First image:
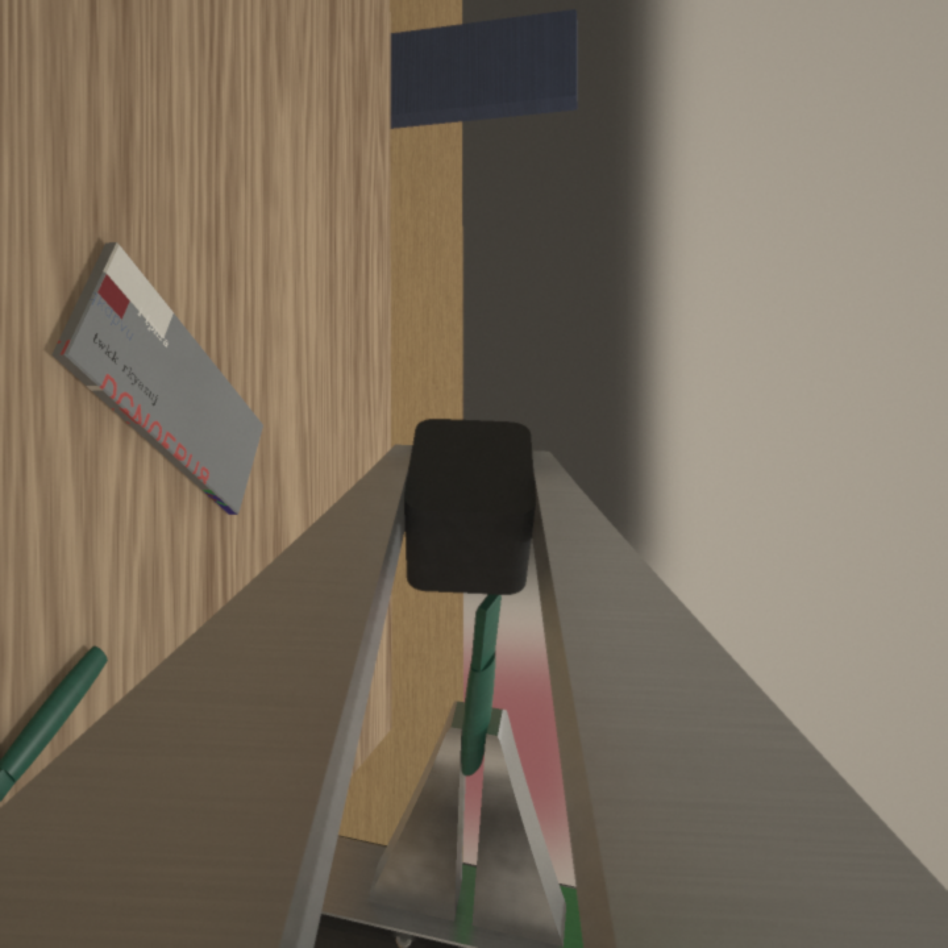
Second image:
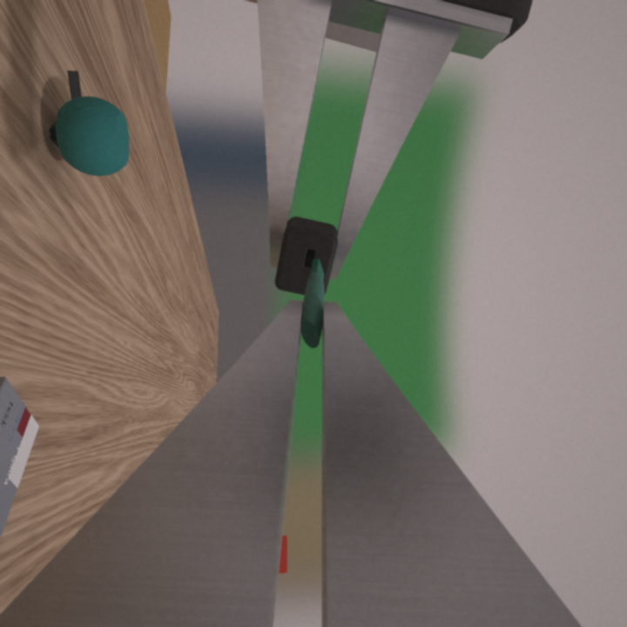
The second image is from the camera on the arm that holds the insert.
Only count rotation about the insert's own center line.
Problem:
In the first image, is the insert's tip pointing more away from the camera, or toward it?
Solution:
Toward
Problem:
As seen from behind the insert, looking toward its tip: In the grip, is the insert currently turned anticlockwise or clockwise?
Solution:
Anticlockwise
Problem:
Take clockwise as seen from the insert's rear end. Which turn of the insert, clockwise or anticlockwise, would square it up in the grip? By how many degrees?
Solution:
Clockwise, 20°
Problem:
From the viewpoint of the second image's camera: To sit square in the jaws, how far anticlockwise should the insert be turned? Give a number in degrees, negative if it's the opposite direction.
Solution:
-20
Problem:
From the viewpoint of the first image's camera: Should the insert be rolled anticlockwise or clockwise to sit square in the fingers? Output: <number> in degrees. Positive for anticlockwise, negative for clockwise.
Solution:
+20
